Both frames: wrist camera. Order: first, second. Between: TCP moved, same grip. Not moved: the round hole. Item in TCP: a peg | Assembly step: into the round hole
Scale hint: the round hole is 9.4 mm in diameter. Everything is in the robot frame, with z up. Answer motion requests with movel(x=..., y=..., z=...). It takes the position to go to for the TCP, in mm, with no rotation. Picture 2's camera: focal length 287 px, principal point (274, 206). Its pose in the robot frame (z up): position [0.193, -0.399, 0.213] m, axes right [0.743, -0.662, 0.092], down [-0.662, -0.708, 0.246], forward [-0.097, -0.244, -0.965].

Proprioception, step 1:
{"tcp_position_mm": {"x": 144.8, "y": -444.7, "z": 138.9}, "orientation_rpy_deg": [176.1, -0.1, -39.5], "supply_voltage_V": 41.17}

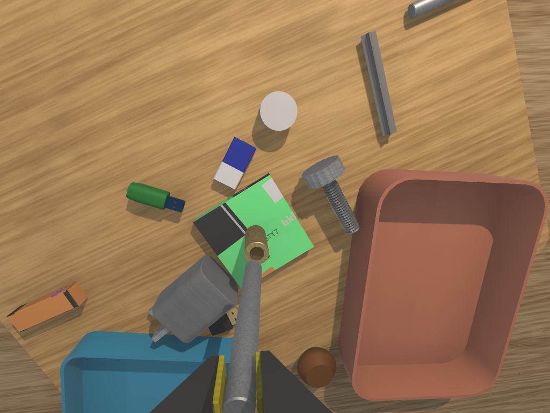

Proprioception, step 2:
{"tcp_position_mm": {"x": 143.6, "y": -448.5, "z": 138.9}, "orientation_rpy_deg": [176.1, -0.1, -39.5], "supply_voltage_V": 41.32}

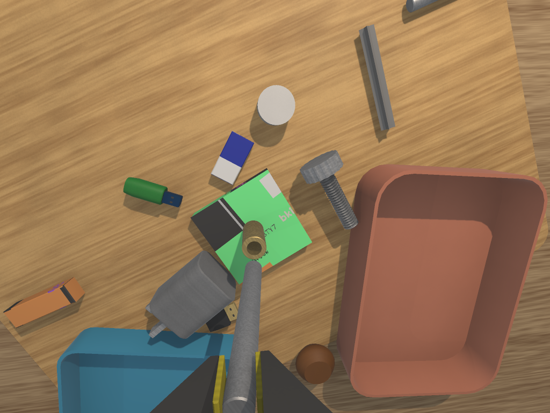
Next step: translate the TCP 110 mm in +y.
movel(x=143.6, y=-338.5, z=138.9)

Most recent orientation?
[176.1, -0.1, -39.5]
